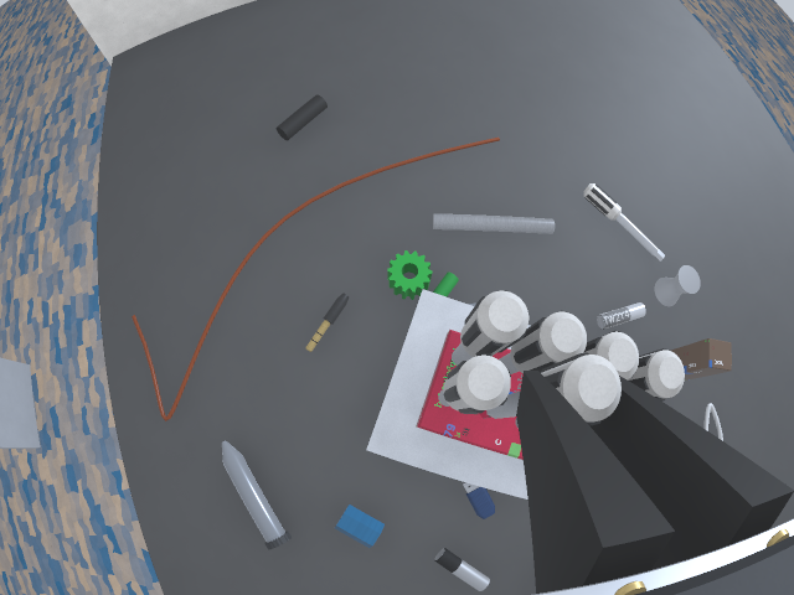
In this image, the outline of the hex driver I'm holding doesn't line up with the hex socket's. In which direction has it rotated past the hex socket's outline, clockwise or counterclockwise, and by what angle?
Counterclockwise, 19°.
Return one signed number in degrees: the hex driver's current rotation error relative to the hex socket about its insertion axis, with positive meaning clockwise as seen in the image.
-19
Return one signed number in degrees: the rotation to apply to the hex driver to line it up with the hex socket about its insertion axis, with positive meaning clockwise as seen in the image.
19
